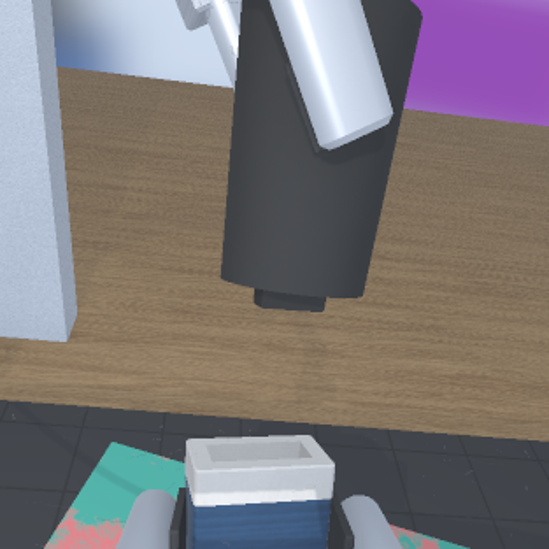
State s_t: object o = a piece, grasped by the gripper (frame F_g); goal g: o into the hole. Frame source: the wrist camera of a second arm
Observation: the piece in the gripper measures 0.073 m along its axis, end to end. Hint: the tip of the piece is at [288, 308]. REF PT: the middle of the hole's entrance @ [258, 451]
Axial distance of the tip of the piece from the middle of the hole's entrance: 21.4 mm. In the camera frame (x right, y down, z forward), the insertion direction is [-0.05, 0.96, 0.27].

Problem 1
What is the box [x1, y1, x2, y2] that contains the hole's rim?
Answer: [205, 441, 312, 461]
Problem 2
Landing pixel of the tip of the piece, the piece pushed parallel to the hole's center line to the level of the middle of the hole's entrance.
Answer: [282, 381]
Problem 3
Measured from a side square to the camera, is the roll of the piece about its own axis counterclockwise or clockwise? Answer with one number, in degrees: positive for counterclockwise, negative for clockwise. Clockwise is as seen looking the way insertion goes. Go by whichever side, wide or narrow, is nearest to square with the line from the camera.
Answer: 23
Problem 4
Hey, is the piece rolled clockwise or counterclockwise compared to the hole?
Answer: Counterclockwise
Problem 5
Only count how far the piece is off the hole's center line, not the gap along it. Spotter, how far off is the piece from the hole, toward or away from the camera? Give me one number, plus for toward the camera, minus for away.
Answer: -50.9 mm
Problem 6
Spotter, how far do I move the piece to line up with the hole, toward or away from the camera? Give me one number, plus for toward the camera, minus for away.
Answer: +50.9 mm
